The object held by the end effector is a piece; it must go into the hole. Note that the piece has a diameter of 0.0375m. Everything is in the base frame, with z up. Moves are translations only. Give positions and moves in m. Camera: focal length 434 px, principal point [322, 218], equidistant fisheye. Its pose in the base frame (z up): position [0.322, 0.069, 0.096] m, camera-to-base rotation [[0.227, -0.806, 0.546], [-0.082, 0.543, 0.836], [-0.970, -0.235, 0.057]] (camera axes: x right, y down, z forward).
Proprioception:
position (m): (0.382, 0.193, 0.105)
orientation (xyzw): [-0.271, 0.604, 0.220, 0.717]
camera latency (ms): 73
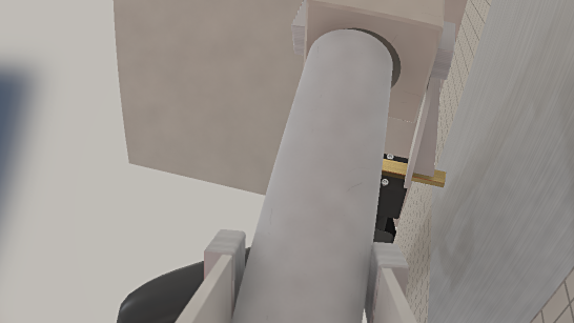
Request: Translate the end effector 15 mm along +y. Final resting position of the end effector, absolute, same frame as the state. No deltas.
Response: (0.382, 0.208, 0.105)
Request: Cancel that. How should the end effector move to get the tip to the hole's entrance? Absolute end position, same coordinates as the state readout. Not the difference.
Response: (0.384, 0.194, 0.101)
